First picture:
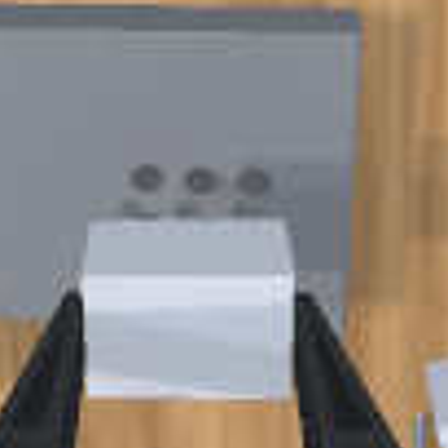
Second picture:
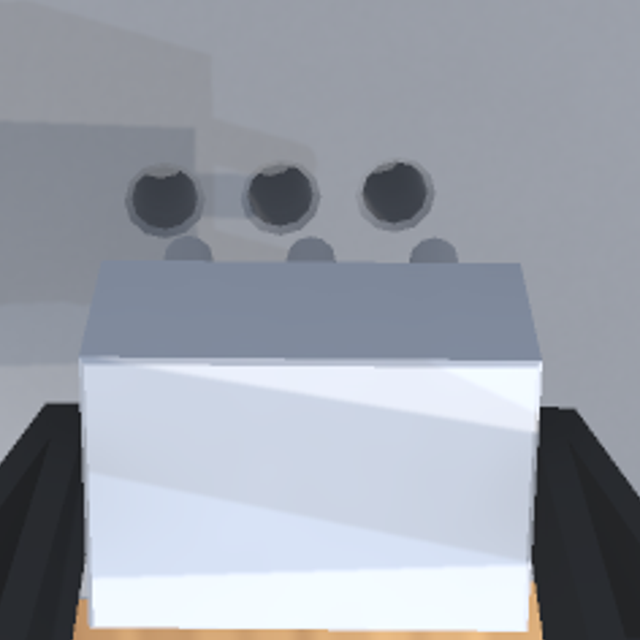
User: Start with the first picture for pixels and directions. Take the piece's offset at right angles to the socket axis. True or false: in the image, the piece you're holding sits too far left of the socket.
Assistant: True

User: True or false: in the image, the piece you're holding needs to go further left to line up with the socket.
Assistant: False

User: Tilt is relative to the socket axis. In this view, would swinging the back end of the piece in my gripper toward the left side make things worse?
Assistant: No

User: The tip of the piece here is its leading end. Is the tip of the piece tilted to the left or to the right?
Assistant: The tip is tilted to the left.
